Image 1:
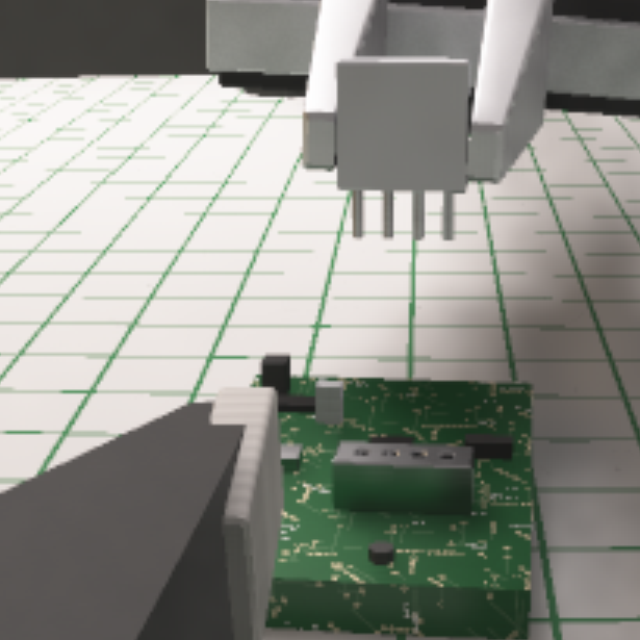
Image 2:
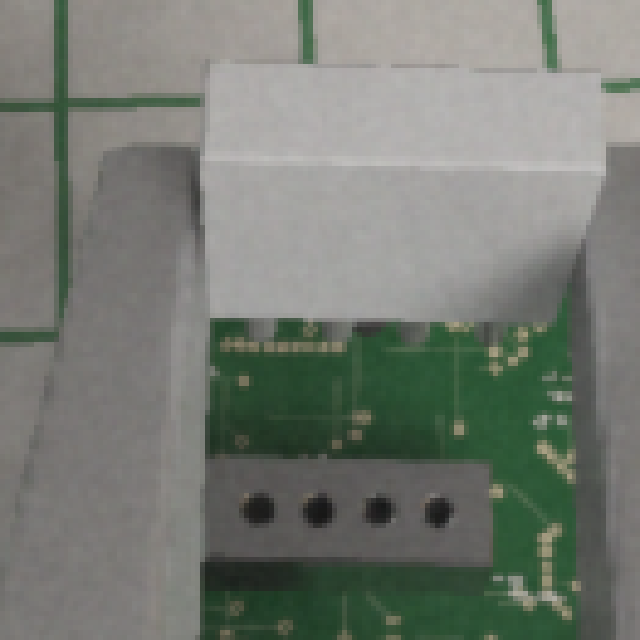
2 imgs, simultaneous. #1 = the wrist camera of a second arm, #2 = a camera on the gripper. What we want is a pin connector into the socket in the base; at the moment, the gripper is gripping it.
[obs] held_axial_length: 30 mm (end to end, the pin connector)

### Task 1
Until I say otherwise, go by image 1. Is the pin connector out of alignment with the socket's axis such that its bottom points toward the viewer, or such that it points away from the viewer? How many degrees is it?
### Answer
0°

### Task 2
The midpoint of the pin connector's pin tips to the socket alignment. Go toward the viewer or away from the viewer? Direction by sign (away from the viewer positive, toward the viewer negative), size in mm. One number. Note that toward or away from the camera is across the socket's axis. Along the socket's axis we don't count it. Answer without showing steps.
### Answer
0

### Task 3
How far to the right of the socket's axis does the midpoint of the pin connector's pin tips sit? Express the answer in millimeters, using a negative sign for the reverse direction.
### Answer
0

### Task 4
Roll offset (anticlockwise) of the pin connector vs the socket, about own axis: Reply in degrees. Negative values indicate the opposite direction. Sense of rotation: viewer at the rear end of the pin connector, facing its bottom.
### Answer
0

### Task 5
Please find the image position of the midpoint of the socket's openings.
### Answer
(404, 453)

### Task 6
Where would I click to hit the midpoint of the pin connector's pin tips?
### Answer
(403, 238)

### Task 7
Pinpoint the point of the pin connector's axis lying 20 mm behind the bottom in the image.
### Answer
(403, 120)

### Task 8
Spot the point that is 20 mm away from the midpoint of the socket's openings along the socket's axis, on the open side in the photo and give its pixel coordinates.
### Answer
(404, 347)

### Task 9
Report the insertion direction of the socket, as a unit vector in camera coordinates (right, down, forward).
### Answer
[0.00, 0.95, 0.30]

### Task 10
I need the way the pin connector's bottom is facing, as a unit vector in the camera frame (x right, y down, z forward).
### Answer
[0.00, 0.95, 0.30]

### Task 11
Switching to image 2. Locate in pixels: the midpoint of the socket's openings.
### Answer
(348, 509)

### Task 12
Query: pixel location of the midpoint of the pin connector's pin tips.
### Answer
(375, 330)

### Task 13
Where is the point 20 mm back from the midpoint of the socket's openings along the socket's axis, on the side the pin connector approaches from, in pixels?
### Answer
(358, 429)

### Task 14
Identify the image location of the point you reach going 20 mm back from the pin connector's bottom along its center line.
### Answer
(393, 197)

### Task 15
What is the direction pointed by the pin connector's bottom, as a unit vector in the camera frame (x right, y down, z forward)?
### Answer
[-0.06, 0.38, 0.92]

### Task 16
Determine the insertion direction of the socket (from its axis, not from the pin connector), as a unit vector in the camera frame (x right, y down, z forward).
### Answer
[-0.06, 0.39, 0.92]

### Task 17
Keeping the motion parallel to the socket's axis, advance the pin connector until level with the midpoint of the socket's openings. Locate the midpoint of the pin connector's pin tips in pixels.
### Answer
(352, 509)

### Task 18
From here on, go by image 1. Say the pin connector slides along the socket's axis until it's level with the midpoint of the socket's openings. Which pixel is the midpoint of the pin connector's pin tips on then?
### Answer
(402, 453)
